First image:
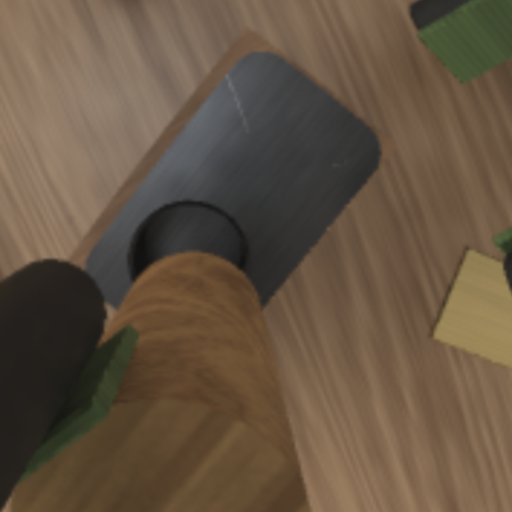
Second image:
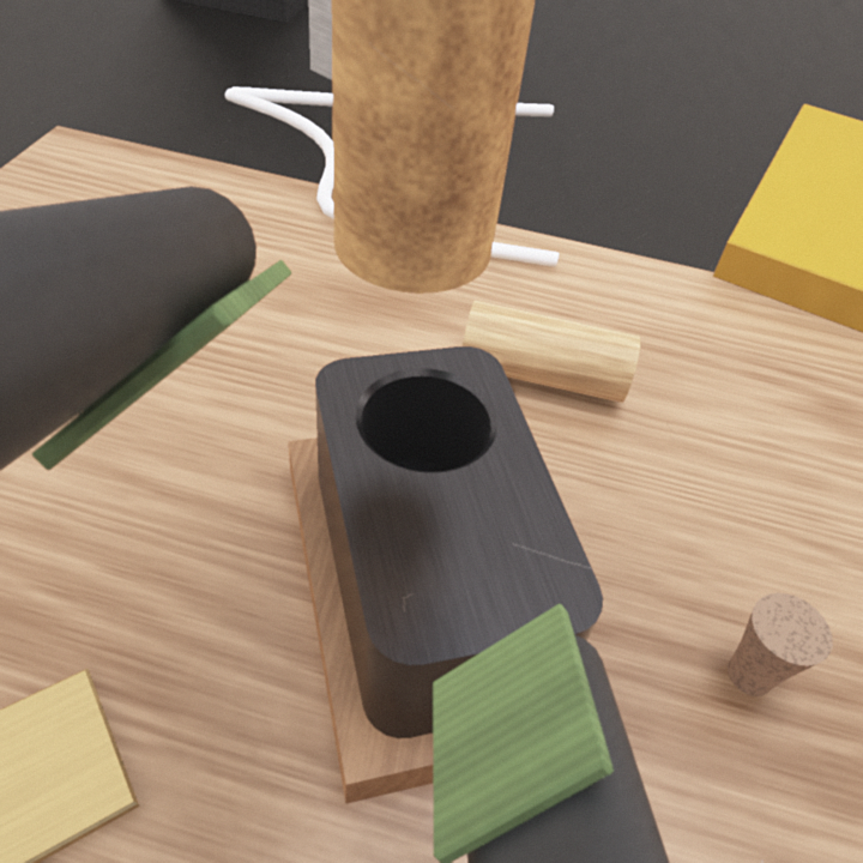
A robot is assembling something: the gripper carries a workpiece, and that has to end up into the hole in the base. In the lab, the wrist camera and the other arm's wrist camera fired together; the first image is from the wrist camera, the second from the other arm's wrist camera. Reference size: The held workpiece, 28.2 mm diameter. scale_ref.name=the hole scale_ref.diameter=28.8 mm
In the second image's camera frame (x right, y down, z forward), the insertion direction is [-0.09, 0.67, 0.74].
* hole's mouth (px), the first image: x=188, y=261
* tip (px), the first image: x=192, y=320
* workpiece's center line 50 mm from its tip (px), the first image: x=180, y=399
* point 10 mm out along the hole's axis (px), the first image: x=187, y=267
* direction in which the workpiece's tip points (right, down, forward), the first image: [0.00, -0.34, 0.94]
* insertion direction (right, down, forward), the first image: [0.00, -0.34, 0.94]
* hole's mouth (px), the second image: x=427, y=417
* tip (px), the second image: x=413, y=244
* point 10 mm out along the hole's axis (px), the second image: x=431, y=384
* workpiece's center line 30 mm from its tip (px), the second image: x=426, y=74
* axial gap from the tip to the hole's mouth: 42.9 mm
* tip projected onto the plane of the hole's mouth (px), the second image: x=399, y=409
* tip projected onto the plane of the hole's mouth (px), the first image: x=198, y=283
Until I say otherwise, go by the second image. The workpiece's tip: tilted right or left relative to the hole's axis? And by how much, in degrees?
0°
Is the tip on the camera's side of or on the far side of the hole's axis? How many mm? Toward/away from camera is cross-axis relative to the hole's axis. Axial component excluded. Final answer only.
far side, 1.5 mm
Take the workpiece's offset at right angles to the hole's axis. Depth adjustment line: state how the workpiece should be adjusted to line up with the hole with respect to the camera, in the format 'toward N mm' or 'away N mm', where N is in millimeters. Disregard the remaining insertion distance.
toward 1.5 mm
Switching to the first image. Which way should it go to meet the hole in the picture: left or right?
Left
